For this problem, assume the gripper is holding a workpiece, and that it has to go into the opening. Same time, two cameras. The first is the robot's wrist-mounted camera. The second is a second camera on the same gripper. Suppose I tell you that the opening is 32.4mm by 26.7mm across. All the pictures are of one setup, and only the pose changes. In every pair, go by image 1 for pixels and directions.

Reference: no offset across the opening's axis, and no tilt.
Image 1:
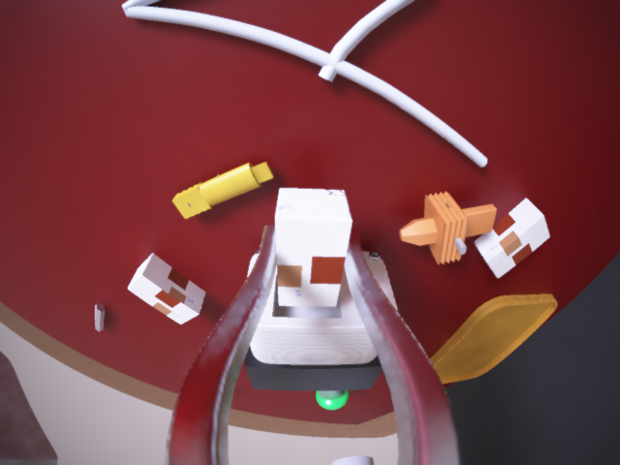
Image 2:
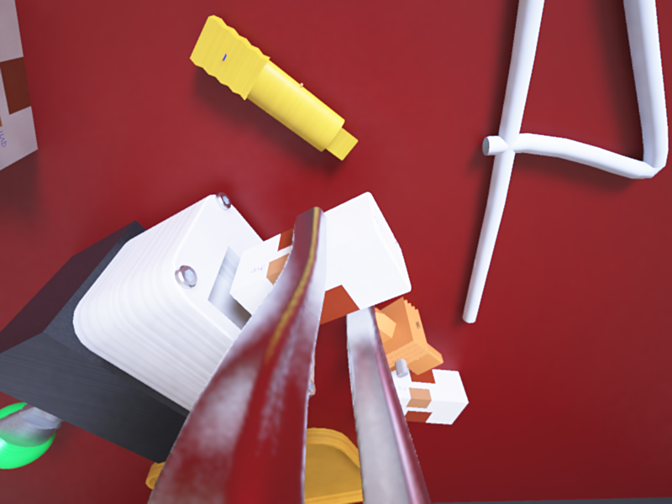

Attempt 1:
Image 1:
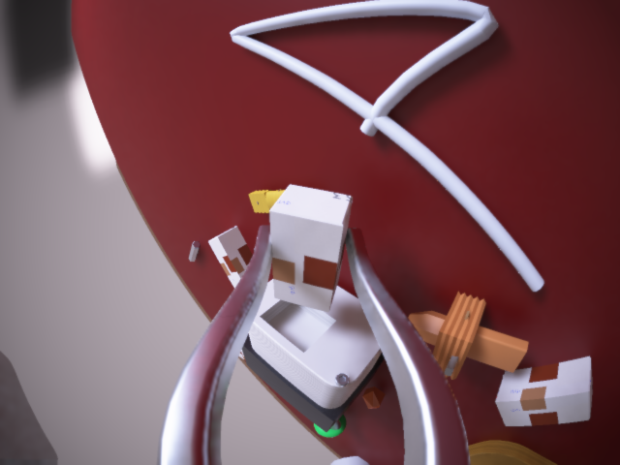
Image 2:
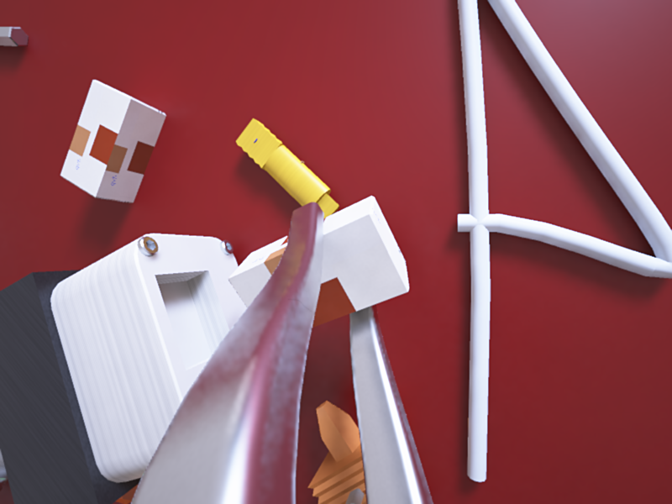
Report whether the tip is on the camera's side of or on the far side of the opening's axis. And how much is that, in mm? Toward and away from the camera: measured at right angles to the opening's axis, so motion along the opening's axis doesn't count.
far side, 1.4 mm
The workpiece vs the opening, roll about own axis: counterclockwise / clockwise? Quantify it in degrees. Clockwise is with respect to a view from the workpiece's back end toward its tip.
counterclockwise, 24°
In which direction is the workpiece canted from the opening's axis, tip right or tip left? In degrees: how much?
0°
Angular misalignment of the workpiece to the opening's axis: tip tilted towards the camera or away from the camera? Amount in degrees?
0°
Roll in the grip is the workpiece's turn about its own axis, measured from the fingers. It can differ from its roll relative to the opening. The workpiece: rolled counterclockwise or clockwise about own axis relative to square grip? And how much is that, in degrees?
clockwise, 17°
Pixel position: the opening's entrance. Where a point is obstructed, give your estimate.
(297, 319)
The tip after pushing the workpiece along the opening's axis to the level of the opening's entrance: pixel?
(305, 317)

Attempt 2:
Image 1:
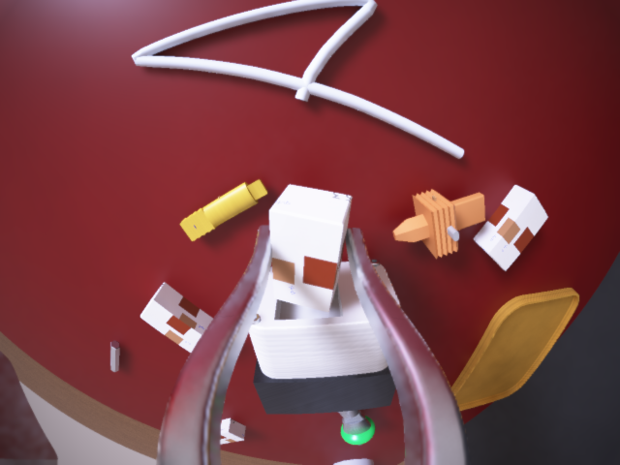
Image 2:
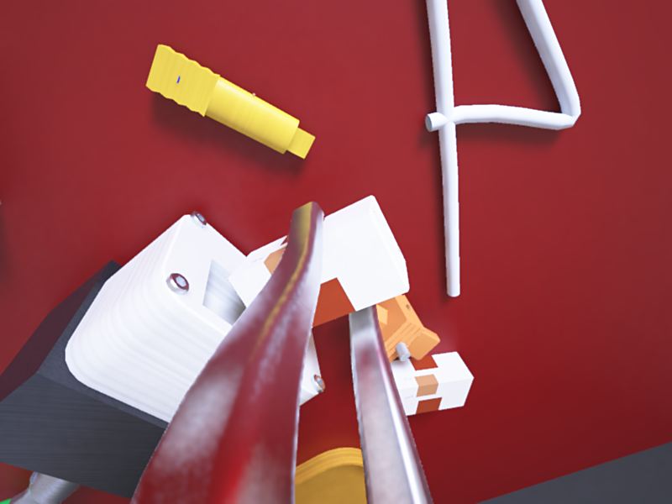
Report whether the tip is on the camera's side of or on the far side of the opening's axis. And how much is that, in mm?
camera's side, 1.4 mm
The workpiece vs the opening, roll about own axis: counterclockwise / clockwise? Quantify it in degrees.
clockwise, 17°
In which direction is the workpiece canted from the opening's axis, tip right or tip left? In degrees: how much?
left, 6°
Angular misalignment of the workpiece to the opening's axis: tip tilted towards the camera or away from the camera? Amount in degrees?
away, 13°
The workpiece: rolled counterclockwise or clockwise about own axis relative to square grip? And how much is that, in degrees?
clockwise, 17°
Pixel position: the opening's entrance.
(308, 300)
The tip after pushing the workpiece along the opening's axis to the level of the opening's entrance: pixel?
(308, 302)

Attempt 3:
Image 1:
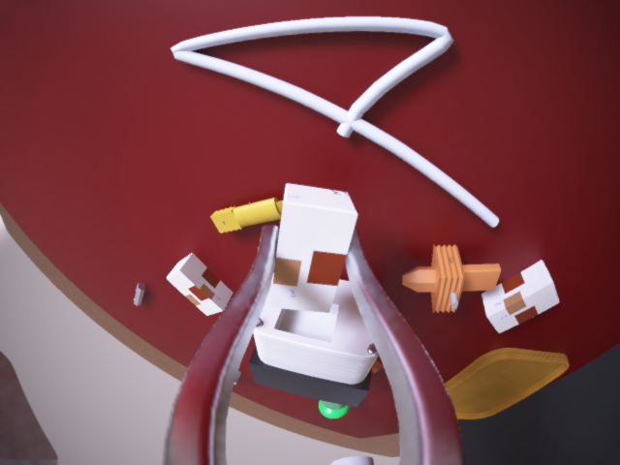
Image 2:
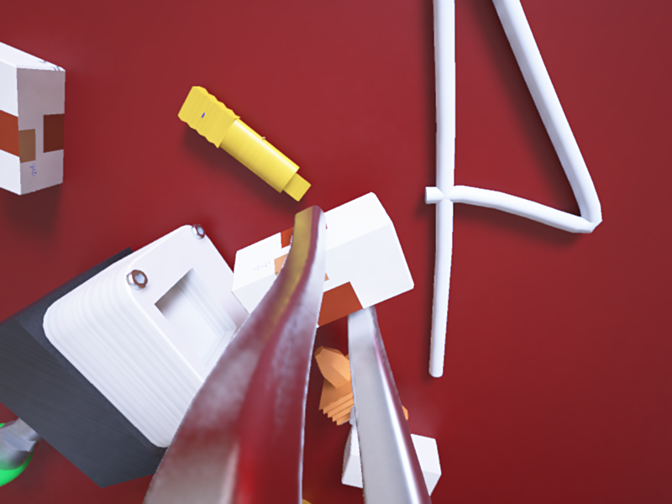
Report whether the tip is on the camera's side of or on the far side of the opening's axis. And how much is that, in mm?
camera's side, 9.9 mm
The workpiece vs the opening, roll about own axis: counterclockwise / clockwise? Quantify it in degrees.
counterclockwise, 15°
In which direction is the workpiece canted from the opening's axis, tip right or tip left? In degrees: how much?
left, 7°
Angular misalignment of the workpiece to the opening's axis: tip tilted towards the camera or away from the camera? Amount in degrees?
towards, 10°
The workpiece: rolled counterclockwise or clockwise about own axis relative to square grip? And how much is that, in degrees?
counterclockwise, 1°
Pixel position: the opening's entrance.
(307, 316)
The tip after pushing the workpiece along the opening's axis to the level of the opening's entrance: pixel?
(298, 330)

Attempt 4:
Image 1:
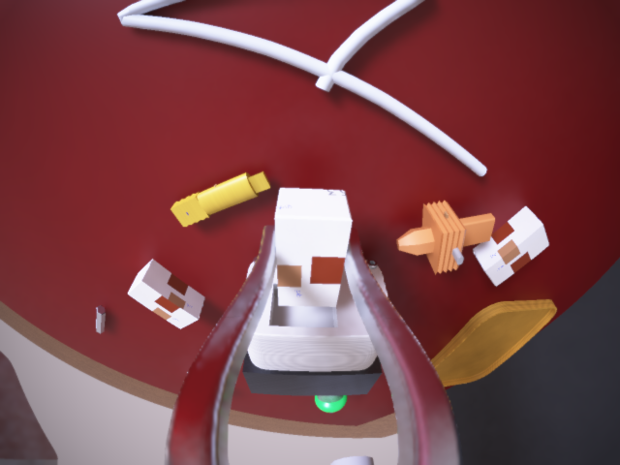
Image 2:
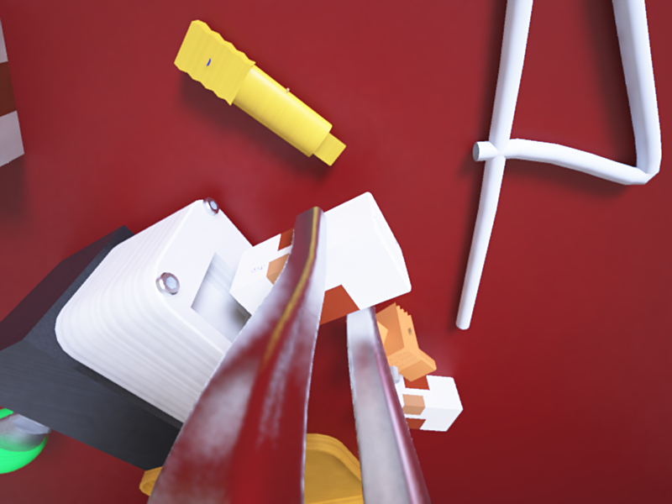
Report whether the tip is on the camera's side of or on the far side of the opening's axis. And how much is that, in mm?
far side, 2.5 mm
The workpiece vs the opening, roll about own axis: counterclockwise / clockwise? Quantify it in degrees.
0°
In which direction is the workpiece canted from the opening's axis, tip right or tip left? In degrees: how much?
0°
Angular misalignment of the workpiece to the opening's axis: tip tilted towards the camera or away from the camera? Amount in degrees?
0°
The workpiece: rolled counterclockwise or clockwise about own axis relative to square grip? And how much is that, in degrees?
0°
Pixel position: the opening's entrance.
(303, 304)
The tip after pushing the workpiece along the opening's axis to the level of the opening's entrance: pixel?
(306, 300)

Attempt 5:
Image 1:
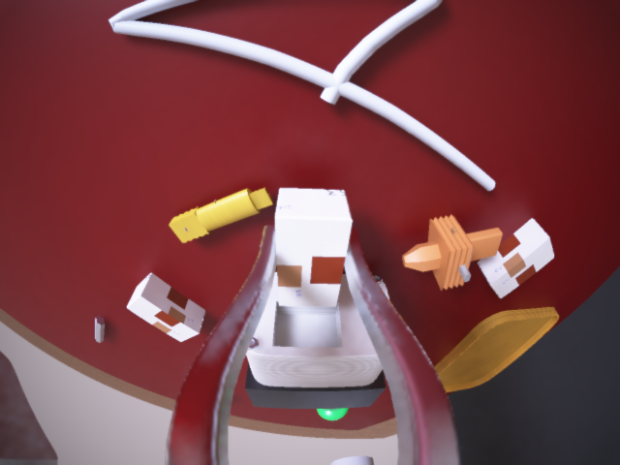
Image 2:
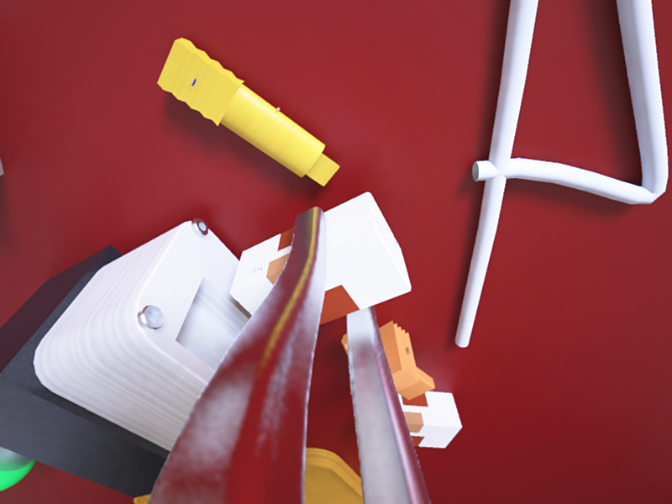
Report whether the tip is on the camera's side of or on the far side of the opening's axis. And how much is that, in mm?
far side, 11.3 mm
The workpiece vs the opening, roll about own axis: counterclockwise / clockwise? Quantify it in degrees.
0°
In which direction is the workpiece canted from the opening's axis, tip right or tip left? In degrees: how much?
0°
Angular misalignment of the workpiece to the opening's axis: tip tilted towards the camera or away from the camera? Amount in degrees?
0°
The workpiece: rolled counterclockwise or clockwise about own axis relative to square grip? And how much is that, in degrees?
0°
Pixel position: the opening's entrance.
(307, 323)
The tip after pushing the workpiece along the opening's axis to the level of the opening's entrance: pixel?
(306, 305)
